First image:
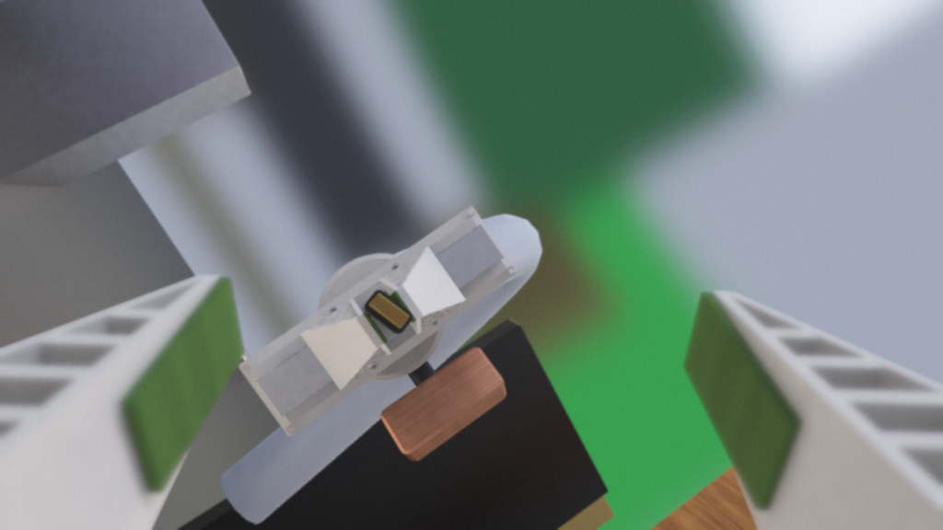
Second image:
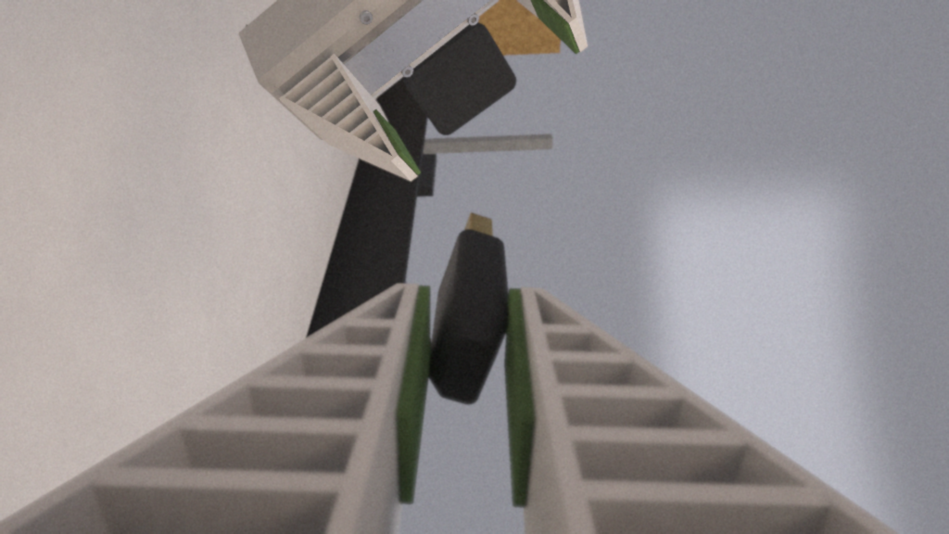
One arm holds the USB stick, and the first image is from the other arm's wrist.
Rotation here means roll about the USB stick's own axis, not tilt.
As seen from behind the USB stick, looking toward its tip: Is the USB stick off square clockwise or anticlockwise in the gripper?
Clockwise
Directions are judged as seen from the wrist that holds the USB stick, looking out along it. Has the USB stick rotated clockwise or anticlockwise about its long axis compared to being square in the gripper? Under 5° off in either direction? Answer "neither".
Clockwise
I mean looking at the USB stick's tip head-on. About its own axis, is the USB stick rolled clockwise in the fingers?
No
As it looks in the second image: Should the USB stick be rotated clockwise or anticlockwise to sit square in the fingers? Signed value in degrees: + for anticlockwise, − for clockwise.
17
